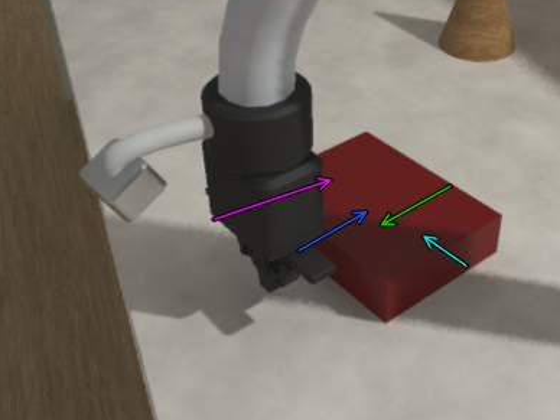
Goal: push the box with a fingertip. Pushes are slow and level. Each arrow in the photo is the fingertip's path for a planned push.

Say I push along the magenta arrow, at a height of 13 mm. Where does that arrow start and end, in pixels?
From (213, 219) to (329, 180)

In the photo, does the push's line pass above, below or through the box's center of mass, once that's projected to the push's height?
Above it

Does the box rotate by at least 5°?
Yes
